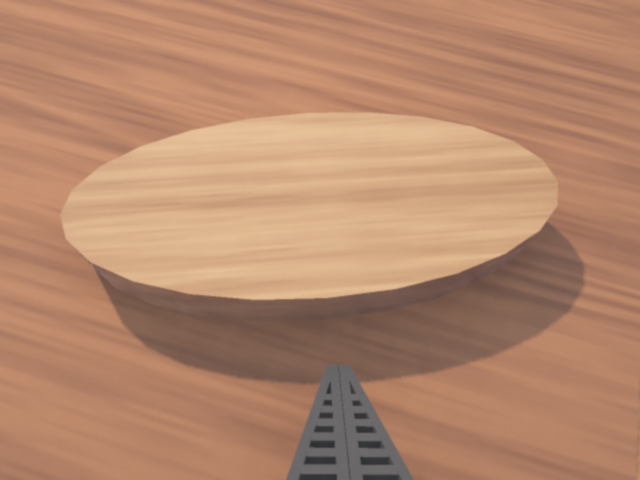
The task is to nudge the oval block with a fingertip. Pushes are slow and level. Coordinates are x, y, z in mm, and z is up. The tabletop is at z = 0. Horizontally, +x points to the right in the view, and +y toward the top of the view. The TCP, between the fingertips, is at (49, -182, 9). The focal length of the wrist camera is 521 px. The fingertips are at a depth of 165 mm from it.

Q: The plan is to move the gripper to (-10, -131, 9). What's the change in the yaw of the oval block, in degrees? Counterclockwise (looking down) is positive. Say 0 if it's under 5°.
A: -20
